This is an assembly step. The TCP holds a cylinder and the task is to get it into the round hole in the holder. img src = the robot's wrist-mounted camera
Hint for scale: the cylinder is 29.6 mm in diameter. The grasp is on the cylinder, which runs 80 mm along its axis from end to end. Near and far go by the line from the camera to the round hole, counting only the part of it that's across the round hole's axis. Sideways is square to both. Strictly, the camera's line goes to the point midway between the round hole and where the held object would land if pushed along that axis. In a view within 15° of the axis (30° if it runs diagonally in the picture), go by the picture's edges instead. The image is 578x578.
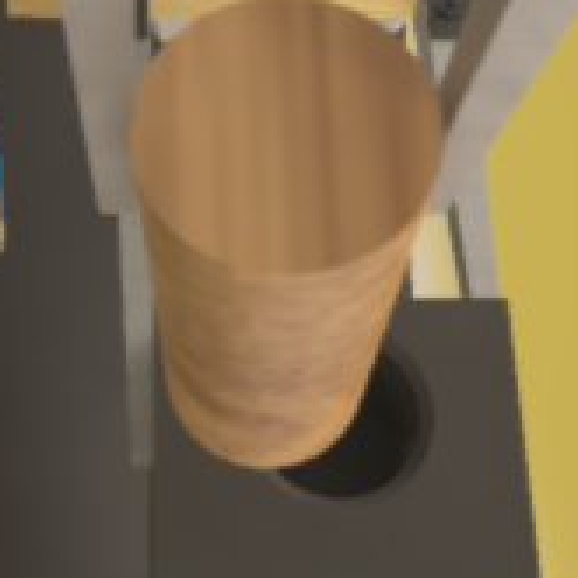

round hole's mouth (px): (336, 410)
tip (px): (263, 370)
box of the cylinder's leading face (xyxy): [167, 279, 362, 466]
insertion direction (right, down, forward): [-0.01, 0.39, 0.92]
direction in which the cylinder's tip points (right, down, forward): [0.06, 0.39, 0.92]
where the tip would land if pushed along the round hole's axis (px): (247, 421)
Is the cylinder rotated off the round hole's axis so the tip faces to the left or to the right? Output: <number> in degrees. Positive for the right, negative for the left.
3
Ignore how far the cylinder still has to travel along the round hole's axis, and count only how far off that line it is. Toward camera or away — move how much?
8.5 mm away from the camera.
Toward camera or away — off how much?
8.5 mm toward the camera.
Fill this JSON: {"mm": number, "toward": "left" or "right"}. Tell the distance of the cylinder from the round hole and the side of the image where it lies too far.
{"mm": 13.3, "toward": "left"}
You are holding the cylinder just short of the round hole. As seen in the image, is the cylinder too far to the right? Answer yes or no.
No
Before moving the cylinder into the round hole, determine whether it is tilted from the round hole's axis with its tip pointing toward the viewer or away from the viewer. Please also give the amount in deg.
2° away
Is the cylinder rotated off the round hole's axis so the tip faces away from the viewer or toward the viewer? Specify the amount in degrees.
2° away
